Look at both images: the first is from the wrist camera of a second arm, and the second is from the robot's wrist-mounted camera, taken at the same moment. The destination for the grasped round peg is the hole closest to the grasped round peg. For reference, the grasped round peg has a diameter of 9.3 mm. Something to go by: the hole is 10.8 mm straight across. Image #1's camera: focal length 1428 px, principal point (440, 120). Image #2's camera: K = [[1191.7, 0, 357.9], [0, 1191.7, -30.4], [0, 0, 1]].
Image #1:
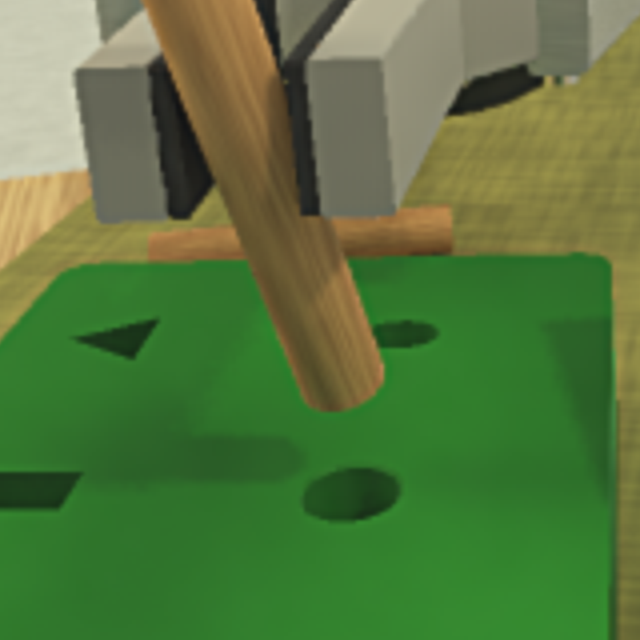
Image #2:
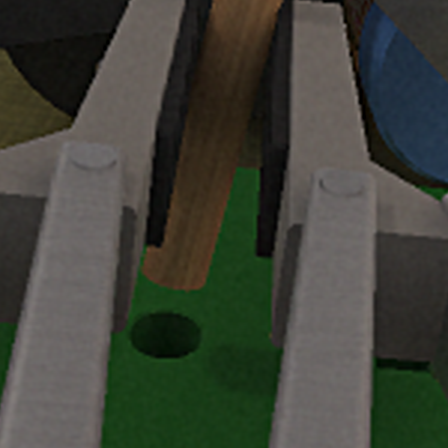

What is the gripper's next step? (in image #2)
Tilt the grasped round peg's back end 8 deg left and 15 deg closer to the camera, pivoting on its leading end. Shift the grasped round peg 3 mm farther from the camera. Then push it straight in.
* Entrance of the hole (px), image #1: (351, 490)
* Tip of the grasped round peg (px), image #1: (343, 380)
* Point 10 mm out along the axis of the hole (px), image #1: (342, 409)
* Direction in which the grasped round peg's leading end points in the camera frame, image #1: [0.24, 0.82, 0.52]
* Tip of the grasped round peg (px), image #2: (173, 276)
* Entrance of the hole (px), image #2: (166, 332)
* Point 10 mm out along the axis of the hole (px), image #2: (172, 277)
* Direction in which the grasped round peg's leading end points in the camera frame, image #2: [-0.27, 0.96, 0.09]
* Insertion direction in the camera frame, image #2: [-0.15, 0.92, 0.36]
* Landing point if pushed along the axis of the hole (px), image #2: (165, 343)
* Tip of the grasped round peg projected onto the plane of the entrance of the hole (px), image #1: (353, 478)
